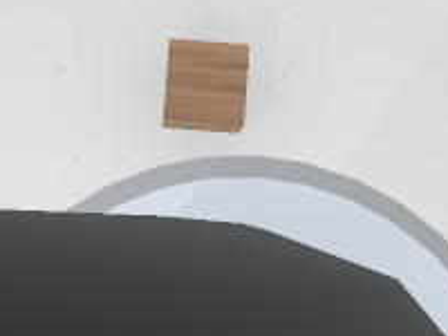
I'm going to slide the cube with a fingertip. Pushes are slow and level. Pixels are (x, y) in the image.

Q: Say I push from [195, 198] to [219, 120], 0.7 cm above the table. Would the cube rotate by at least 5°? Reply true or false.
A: true
